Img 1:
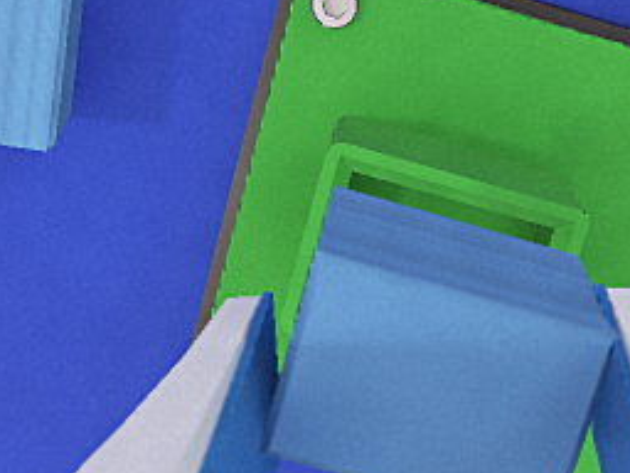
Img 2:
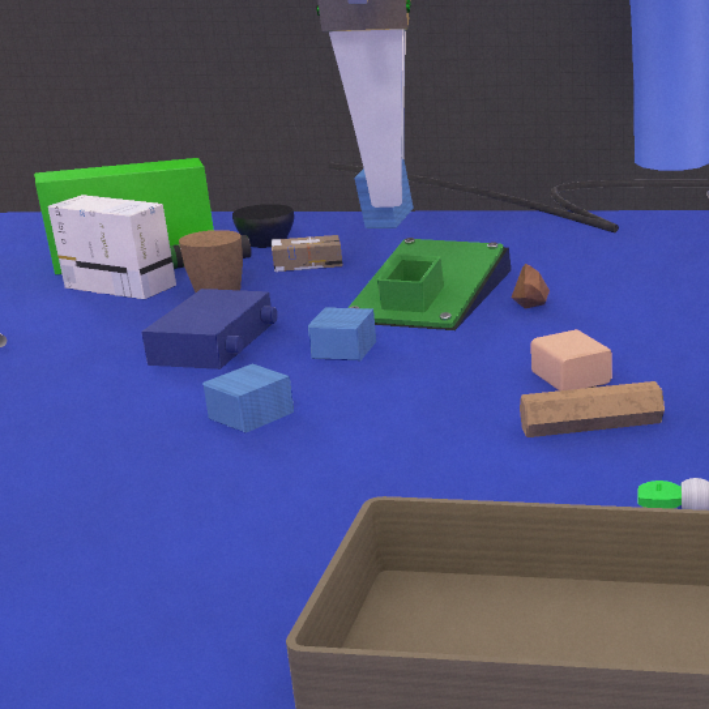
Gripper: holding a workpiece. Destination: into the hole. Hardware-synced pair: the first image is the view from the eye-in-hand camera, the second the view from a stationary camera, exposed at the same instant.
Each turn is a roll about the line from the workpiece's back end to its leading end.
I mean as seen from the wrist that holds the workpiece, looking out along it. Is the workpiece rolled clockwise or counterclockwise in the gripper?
Clockwise
